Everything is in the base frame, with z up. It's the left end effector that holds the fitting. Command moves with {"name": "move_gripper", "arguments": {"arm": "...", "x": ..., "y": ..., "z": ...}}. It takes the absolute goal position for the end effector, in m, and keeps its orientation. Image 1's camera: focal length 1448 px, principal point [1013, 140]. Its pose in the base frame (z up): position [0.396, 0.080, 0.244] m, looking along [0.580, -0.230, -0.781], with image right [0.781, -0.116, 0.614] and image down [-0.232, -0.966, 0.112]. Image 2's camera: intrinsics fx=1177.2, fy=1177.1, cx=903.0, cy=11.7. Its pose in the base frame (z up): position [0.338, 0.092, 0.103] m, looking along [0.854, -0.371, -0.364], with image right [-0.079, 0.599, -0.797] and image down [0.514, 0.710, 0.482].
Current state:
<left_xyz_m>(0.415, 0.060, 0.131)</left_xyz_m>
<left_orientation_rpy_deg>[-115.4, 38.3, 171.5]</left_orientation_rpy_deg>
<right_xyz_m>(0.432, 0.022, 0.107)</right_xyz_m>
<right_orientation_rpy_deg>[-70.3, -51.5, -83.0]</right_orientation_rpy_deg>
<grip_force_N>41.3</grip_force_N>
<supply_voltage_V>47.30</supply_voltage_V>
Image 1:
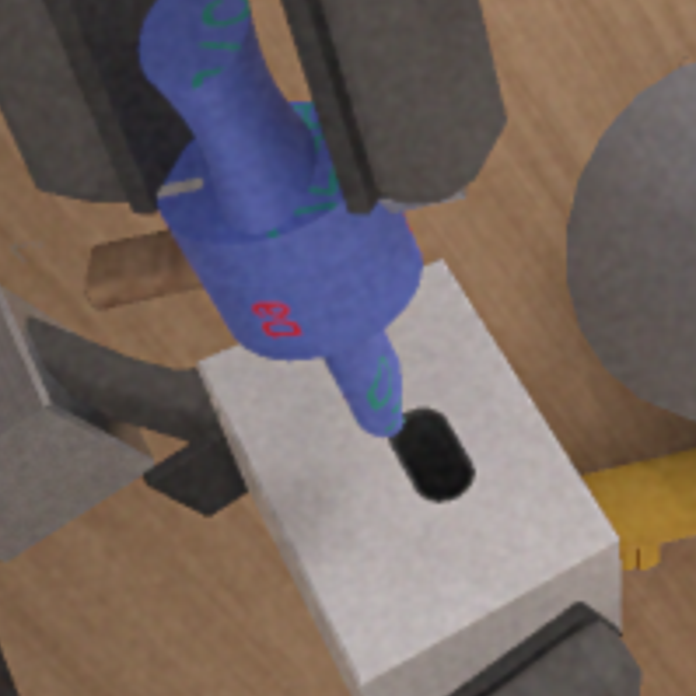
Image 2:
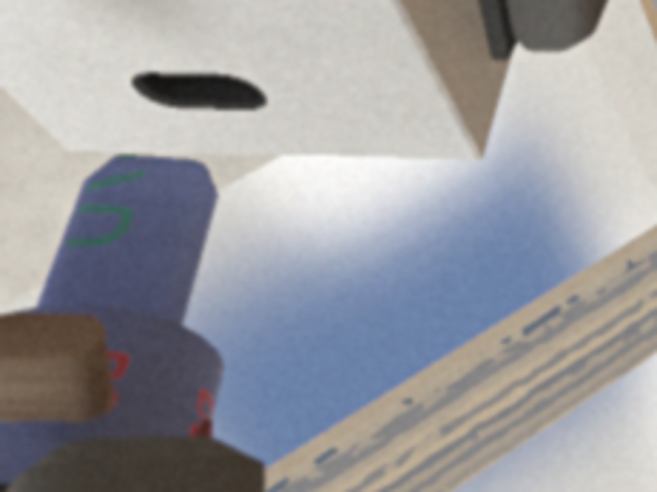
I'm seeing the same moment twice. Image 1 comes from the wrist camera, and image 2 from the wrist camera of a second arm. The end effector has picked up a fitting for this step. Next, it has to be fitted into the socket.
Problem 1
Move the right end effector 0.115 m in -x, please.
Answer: {"name": "move_gripper", "arguments": {"arm": "right", "x": 0.317, "y": 0.022, "z": 0.107}}
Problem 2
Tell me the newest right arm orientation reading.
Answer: [-70.3, -51.5, -83.0]
